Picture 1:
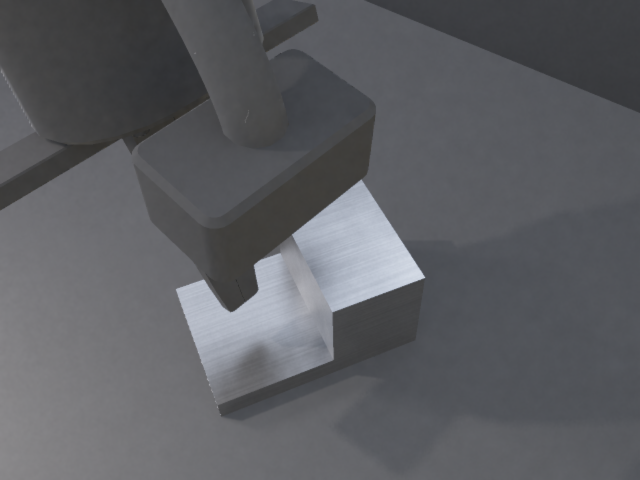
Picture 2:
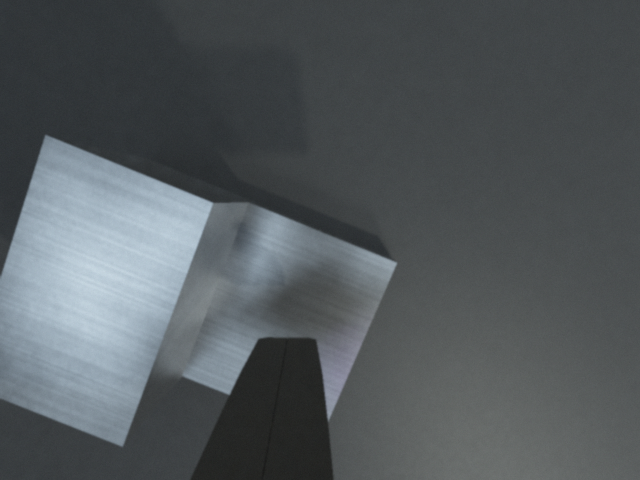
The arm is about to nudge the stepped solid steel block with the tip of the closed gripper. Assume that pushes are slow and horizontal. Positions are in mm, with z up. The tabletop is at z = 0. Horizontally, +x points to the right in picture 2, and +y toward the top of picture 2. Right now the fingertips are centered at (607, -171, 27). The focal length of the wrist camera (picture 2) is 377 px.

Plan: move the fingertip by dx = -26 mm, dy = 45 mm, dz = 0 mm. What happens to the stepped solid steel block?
It slides, and turns counterclockwise by about 30° (seen from above).

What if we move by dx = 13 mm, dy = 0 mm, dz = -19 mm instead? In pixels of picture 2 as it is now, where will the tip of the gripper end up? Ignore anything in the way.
(341, 319)

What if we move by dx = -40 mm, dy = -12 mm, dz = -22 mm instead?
(165, 354)
